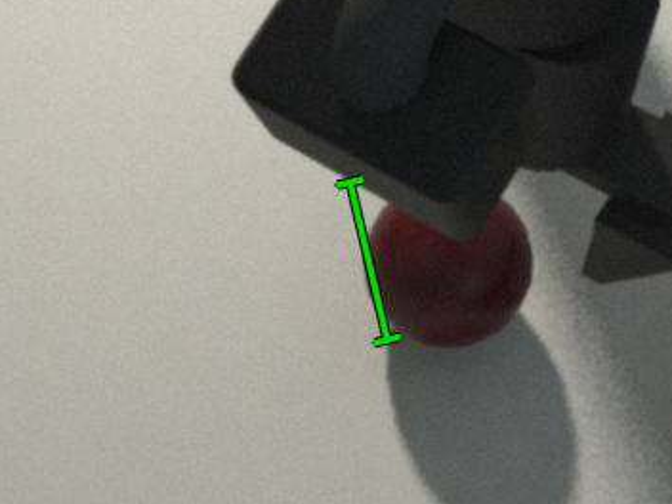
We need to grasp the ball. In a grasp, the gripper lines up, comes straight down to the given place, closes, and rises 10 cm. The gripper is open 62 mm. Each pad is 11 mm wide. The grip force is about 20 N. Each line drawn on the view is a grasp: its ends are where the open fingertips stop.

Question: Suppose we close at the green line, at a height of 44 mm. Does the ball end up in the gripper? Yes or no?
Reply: No
